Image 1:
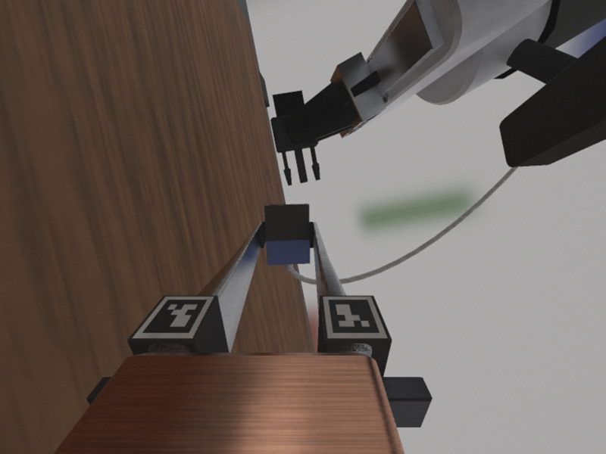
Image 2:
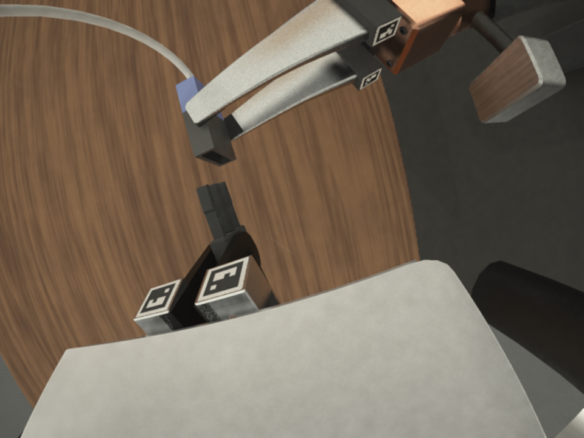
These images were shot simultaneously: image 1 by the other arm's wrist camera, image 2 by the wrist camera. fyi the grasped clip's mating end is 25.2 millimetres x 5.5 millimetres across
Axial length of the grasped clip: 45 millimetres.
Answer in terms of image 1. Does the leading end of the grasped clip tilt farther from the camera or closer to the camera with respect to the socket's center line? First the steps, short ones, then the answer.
If it were straight, the grasped clip would be seen about 92° from end-on
It's seen about 93° from end-on
Its tail end leans 93 - 92 = 1° farther from the camera, so its leading end points closer to the camera
So: Closer
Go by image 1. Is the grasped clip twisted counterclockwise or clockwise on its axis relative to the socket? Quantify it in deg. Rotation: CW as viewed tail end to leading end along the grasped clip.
Counterclockwise, 2 degrees
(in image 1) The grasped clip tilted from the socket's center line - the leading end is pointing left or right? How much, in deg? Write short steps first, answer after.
Leading end at (304, 182)
20 mm back along its center line: (298, 153)
If it were straight, that would be at (303, 153)
The difference has a component of 4.8 px left
At about 1.45 px/mm, that's 4.8 / 1.45 = 3.3 mm
Its tail end leans asin(3.3 / 20) = 9° that way, so its leading end points right
So: Right, 9 degrees
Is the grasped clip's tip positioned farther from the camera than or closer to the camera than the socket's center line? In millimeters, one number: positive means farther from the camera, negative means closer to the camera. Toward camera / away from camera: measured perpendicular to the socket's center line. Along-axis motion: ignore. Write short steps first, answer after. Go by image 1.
Image 1: leading end at (304, 182), socket at (286, 204)
Image 2: leading end at (211, 184), socket at (217, 158)
Let g be the gap along the axis, d the offset away from image 1's camera, and s the offset to the right in image 1
s ≈ 12.5 mm
In image 1 it looks 15.1 mm out along the axis: 1.0 g + 0.06 d = 15.1
In image 2 it looks -6.3 mm across the axis (right is positive): -0.96 d - 0.28 s = -6.3
Solving: g = 14.9 mm, d = 2.9 mm
So: 2.9
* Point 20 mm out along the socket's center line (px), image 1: (285, 175)
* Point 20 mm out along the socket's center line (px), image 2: (228, 194)
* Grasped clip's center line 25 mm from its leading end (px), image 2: (229, 235)
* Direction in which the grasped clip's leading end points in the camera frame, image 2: [-0.31, -0.94, -0.14]
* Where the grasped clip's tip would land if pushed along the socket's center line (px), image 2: (202, 155)
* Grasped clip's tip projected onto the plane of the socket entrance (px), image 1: (304, 204)
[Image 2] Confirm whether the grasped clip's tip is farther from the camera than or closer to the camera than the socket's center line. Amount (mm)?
Closer, 11.0 mm
